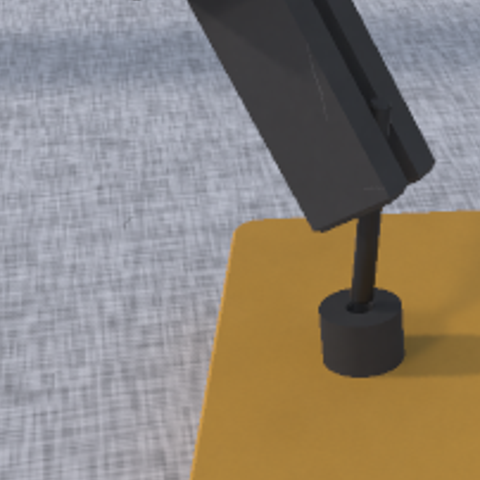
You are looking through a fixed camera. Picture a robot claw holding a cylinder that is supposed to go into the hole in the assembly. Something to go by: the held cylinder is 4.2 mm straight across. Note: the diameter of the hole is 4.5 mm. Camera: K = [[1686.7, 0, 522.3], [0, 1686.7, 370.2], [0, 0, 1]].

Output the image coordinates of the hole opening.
[360, 306]
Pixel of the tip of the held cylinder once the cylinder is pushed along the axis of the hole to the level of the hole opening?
[362, 307]
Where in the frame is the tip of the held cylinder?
[361, 300]
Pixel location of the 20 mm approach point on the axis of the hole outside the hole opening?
[352, 206]
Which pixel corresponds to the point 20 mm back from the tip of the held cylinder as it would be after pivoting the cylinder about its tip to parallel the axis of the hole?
[354, 199]
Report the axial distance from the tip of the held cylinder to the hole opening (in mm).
1
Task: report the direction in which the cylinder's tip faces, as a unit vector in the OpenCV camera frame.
[-0.13, 0.86, 0.50]
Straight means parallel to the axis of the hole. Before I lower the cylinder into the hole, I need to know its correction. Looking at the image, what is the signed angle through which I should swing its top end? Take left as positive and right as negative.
8°
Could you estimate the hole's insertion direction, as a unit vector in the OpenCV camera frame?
[0.02, 0.86, 0.51]
